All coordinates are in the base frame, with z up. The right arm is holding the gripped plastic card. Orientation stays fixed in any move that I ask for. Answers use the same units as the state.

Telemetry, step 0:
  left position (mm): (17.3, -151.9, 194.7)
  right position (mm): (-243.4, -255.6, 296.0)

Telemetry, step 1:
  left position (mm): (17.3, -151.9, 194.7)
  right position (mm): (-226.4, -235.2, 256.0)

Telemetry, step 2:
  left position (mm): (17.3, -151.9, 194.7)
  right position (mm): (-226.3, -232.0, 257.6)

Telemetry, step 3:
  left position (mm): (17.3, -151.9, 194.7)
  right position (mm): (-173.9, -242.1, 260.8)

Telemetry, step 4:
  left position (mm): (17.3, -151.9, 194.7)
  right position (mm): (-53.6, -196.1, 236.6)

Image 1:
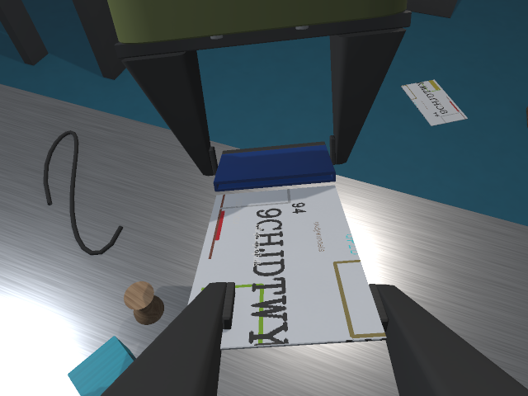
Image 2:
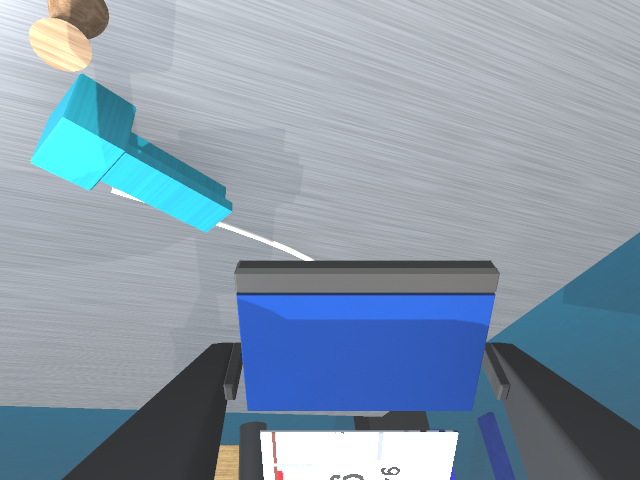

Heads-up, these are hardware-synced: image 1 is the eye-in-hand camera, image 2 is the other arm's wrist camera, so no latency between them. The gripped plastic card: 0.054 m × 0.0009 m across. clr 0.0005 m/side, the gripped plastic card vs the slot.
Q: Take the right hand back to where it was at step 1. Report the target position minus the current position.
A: (-172.8, -39.1, 19.4)
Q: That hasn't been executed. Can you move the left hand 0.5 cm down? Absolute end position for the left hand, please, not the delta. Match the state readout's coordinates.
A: (17.3, -151.9, 189.7)
